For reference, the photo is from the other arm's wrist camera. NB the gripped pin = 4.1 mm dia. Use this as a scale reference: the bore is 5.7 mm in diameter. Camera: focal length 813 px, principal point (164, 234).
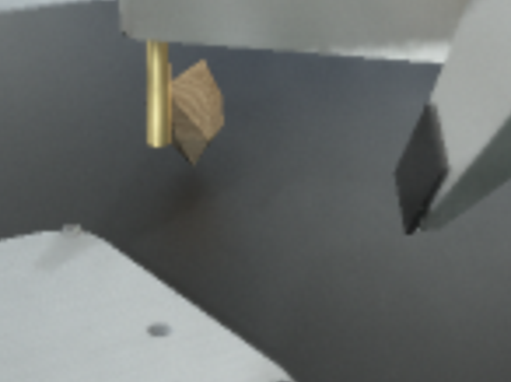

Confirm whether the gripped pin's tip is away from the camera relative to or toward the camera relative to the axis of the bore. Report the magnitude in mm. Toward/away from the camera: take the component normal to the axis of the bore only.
0.7 mm toward

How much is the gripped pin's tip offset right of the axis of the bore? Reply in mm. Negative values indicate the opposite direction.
-0.2

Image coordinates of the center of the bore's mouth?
(160, 330)

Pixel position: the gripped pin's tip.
(158, 143)

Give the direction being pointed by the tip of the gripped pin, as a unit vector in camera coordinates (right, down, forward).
[0.00, 0.93, 0.37]

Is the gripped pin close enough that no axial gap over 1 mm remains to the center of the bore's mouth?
no

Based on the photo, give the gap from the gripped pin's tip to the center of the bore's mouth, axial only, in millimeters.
40.5

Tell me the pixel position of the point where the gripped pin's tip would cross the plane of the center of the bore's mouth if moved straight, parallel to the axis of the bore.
(159, 331)

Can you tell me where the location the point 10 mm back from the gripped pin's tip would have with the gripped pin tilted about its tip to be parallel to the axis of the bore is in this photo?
(157, 91)

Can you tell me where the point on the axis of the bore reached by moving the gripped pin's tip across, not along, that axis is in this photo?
(159, 142)
